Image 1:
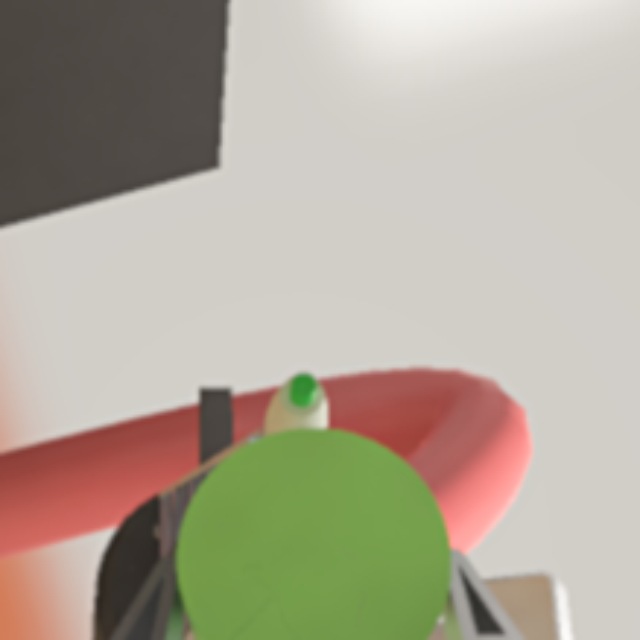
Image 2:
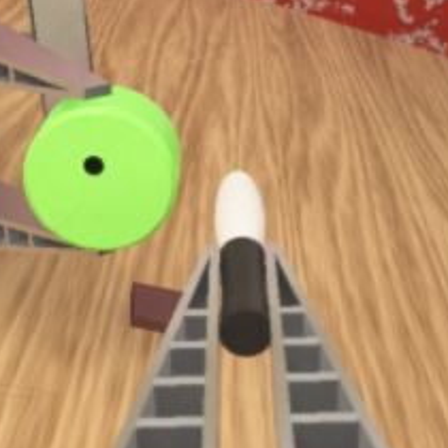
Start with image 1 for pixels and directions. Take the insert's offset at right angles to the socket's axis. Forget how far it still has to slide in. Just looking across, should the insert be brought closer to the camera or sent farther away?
closer

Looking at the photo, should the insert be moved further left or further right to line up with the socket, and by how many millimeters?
Further right, 11.2 mm

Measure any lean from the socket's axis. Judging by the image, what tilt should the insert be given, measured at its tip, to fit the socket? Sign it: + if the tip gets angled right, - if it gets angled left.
-2°
